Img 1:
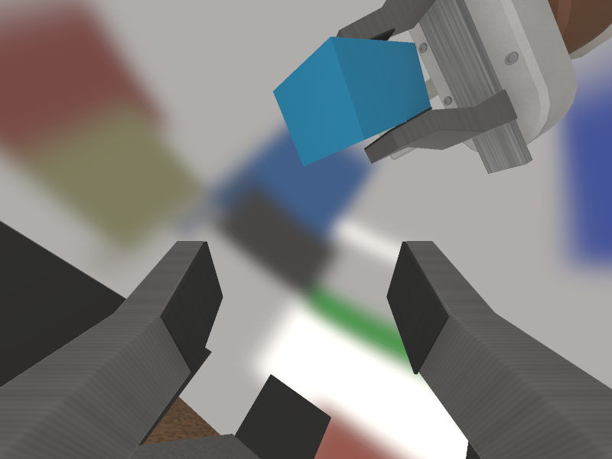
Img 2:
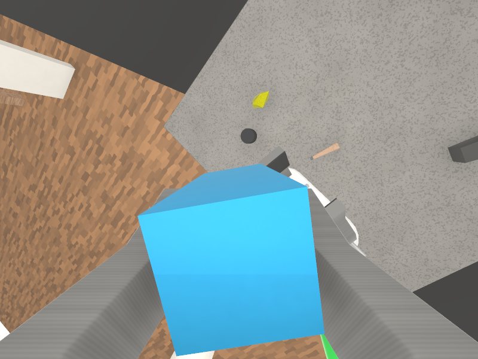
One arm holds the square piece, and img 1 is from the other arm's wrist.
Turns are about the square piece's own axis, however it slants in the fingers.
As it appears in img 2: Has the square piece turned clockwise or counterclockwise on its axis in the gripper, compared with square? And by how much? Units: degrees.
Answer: 10° counterclockwise
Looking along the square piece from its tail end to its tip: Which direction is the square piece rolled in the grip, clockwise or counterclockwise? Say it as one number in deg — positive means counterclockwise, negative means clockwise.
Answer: 10
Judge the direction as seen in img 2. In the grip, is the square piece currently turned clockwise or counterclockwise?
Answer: Counterclockwise
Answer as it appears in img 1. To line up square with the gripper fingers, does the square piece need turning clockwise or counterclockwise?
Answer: Counterclockwise
